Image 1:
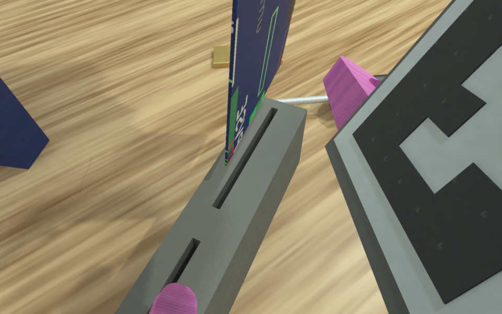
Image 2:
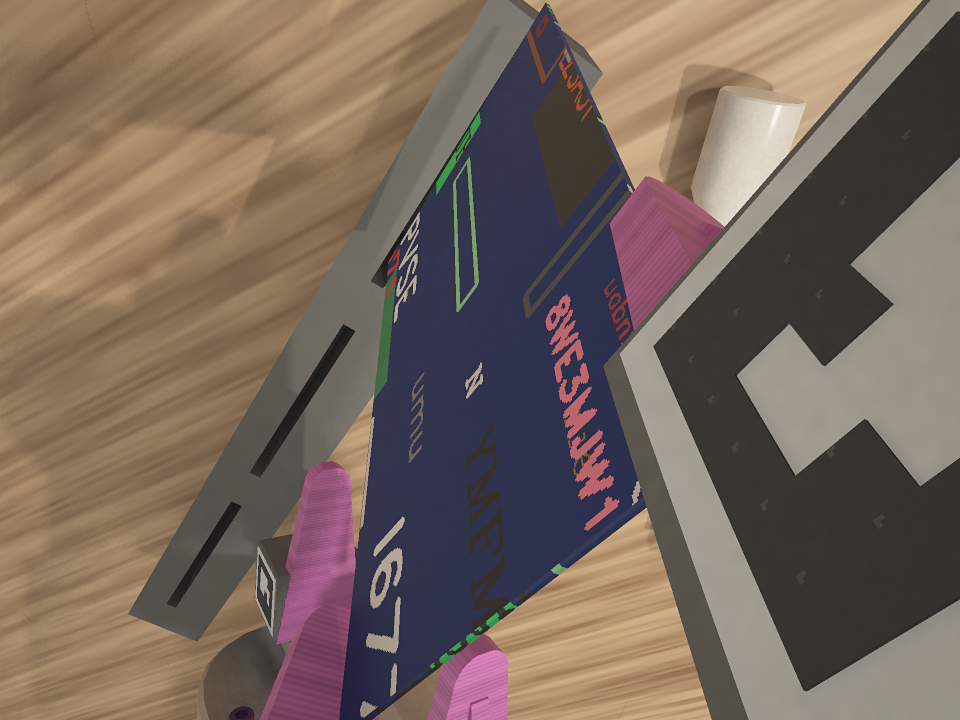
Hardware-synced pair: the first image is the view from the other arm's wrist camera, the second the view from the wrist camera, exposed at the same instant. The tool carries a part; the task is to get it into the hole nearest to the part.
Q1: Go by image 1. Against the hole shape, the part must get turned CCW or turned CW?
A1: CW
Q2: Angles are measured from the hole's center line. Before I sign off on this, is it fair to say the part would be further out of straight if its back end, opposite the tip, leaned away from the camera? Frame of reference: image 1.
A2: No
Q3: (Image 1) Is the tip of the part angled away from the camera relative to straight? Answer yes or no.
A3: yes
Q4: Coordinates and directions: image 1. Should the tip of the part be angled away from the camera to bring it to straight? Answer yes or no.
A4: no
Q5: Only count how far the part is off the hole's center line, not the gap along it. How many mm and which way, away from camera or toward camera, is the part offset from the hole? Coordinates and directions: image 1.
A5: 10.0 mm away from the camera.
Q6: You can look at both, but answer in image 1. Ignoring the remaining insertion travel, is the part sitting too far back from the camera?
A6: Yes.
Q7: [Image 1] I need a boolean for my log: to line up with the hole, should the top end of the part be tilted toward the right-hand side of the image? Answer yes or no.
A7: no
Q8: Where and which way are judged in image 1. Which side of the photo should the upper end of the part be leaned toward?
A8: The left.
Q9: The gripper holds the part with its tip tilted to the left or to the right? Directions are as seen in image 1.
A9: The tip is tilted to the left.
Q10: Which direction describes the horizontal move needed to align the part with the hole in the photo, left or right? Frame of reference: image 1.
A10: Left
